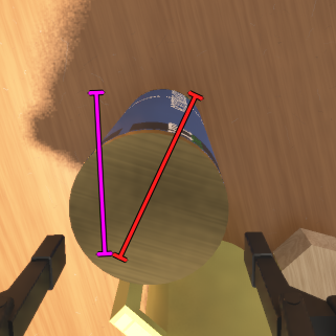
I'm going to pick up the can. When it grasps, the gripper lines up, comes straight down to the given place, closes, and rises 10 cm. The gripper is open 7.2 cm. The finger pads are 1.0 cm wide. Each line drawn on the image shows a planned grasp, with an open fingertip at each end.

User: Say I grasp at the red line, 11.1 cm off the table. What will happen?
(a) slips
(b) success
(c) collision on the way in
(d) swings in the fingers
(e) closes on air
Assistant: b
